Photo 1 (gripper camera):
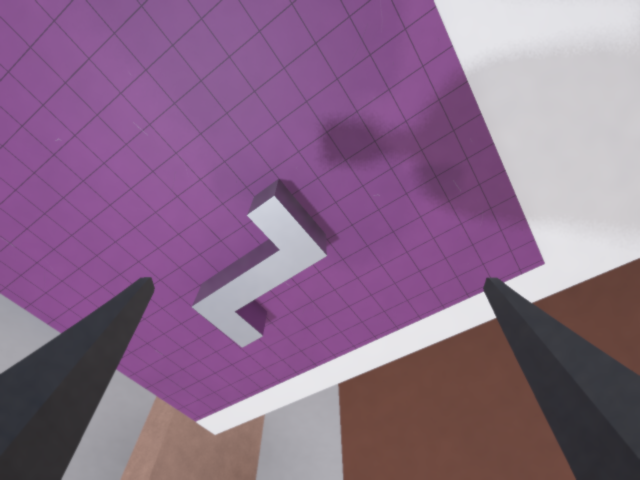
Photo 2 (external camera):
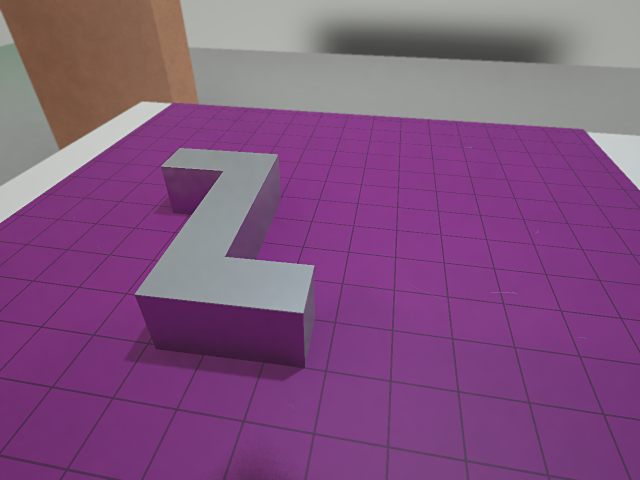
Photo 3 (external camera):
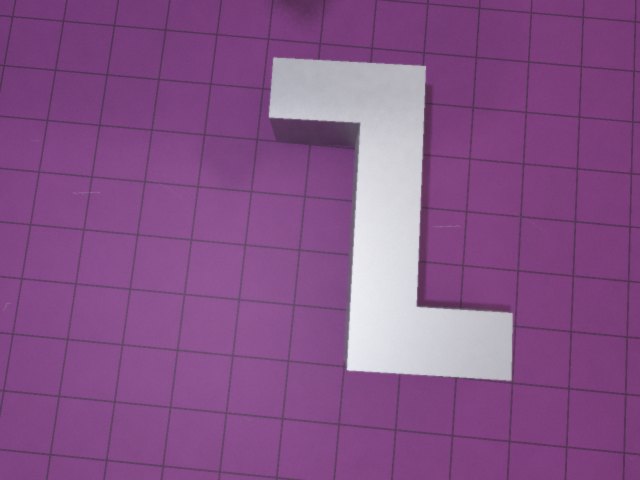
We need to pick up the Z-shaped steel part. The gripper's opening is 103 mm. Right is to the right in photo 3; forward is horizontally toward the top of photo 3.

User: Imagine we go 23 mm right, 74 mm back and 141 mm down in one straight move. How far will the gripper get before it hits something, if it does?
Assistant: All the way
